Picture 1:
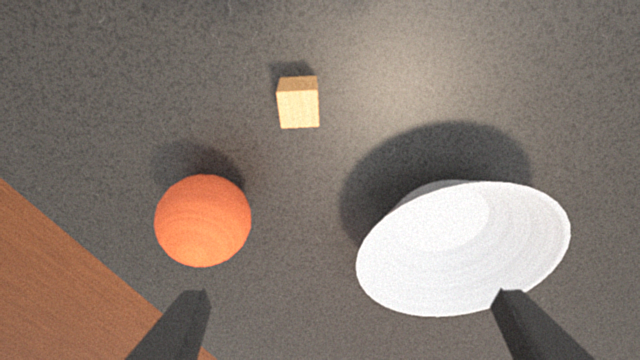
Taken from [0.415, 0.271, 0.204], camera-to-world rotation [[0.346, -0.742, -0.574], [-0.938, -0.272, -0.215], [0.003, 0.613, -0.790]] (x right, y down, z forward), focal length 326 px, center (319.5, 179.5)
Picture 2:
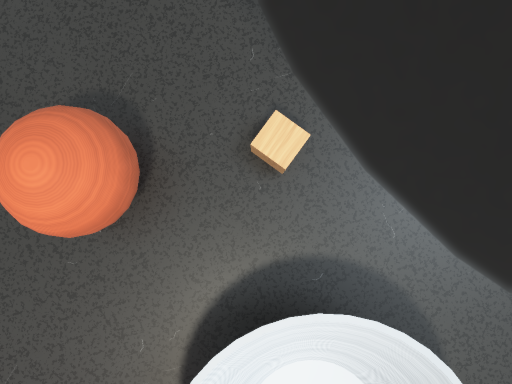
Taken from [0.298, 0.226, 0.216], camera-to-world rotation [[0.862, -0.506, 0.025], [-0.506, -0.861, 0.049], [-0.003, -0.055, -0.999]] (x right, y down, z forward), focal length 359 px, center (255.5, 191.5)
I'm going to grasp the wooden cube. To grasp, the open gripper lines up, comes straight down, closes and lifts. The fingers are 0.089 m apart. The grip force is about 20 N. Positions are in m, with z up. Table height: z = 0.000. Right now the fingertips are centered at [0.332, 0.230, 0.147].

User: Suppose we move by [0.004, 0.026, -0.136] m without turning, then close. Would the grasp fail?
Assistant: No
